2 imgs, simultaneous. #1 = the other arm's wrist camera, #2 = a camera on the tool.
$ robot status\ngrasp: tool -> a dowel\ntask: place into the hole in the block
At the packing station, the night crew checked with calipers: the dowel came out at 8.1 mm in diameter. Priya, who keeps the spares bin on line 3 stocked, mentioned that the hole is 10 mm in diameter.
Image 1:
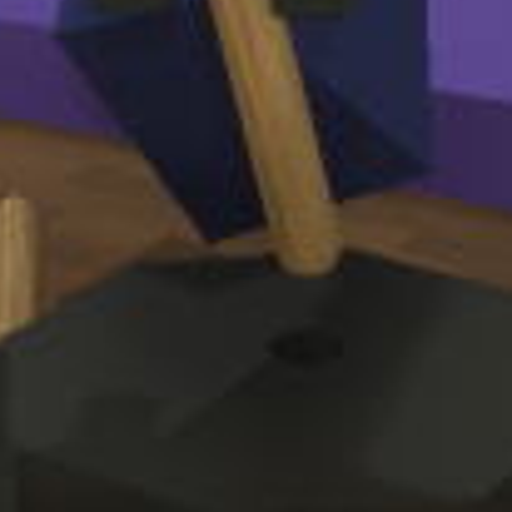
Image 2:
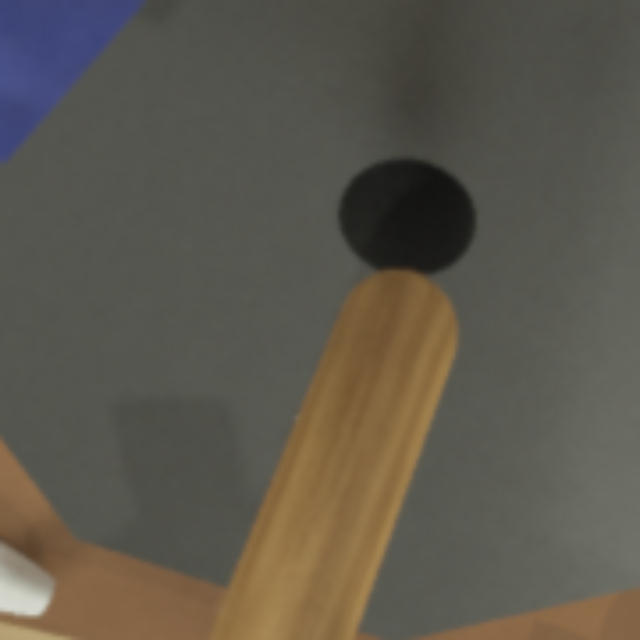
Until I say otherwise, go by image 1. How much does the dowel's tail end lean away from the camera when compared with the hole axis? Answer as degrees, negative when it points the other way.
-4
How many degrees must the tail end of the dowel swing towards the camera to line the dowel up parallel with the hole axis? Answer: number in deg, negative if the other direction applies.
-4
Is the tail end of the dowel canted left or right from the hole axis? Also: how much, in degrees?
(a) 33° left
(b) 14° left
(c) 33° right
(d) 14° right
b
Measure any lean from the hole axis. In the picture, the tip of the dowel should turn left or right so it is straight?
left
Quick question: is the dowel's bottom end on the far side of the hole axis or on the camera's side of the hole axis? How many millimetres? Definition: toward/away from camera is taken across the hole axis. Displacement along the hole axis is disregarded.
1.2 mm to the far side
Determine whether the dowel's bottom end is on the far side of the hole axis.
yes
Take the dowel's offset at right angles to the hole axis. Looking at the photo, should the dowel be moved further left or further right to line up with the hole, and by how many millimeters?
Further left, 1.0 mm
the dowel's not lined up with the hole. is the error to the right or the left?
to the right
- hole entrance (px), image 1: (305, 347)
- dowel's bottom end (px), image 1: (315, 272)
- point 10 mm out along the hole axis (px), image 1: (307, 274)
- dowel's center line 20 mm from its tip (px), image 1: (278, 129)
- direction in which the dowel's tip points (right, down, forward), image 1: [0.29, 0.80, 0.52]
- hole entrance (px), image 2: (407, 219)
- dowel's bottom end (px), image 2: (413, 291)
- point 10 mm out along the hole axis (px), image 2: (401, 308)
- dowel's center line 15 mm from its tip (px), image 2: (352, 452)
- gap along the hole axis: 9.8 mm
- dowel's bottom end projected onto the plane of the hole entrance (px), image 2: (418, 204)
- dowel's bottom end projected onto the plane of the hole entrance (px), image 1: (313, 343)
